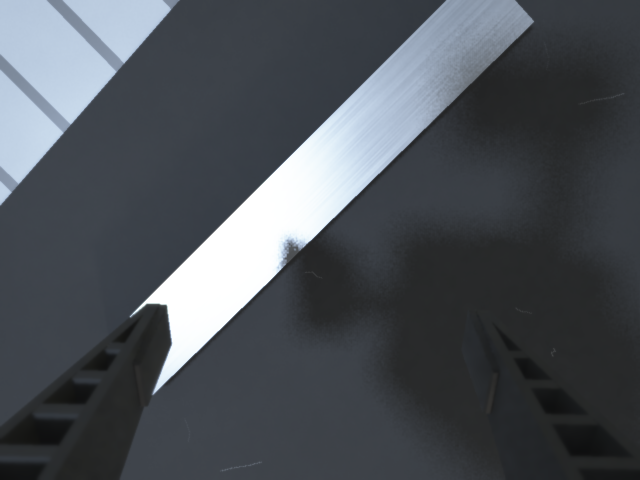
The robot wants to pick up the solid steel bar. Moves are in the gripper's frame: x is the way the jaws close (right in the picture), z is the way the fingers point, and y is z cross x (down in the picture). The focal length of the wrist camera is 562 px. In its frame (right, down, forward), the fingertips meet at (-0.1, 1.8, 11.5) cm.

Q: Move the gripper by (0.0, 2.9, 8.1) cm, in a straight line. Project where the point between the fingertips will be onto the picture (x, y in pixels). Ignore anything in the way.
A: (318, 260)

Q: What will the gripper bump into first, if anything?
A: The solid steel bar

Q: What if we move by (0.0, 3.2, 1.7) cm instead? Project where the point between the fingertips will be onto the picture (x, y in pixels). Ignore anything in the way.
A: (316, 387)

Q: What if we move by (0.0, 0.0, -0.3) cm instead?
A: (317, 336)

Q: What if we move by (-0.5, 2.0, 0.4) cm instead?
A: (294, 386)

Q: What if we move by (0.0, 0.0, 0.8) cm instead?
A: (317, 305)

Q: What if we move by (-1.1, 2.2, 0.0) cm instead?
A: (265, 407)

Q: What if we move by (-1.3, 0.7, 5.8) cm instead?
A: (275, 231)

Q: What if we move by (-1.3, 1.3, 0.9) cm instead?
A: (258, 349)
